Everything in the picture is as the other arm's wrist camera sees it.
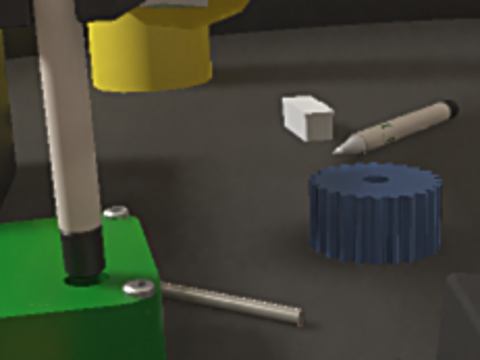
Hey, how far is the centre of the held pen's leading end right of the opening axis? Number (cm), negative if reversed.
0.00
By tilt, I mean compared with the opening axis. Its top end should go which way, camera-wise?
Away from the camera.
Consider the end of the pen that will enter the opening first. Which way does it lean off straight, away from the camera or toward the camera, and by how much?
Away from the camera, 5°
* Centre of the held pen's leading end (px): [85, 271]
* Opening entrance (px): [86, 278]
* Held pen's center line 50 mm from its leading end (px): [62, 60]
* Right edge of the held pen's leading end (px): [102, 269]
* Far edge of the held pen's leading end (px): [85, 264]
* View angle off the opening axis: 70°
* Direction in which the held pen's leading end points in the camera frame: [0.08, 0.86, 0.51]
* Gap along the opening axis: 0.18 cm
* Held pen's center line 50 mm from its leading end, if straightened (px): [65, 57]
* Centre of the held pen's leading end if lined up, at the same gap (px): [85, 271]
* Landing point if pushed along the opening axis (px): [86, 278]
